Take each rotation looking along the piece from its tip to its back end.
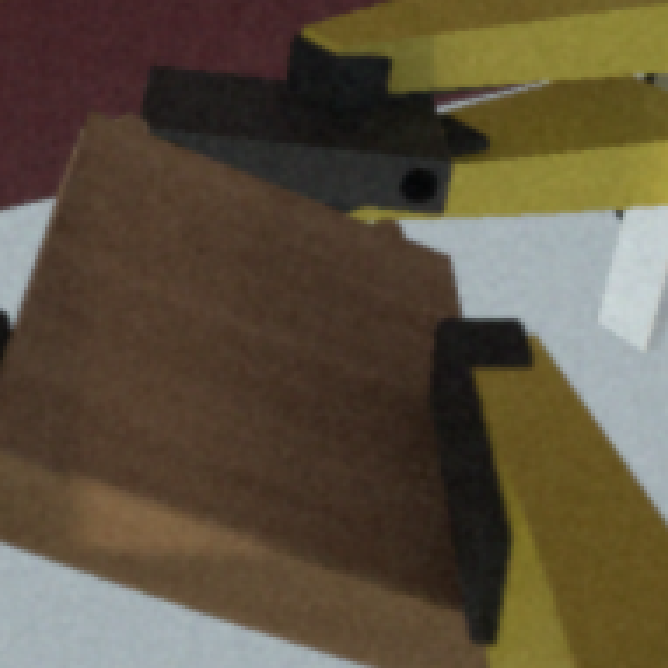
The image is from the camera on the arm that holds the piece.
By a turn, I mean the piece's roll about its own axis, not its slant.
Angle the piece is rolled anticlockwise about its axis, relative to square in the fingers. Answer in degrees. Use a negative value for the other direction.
+22
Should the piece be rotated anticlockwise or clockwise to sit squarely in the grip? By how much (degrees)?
22 degrees clockwise
